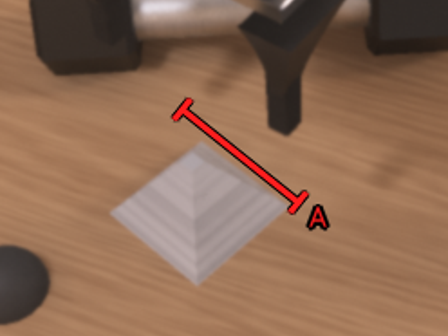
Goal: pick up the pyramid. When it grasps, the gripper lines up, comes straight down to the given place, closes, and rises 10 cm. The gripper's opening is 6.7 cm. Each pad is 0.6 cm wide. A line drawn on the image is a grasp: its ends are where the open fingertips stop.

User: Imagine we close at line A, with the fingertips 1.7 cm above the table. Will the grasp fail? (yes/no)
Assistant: yes
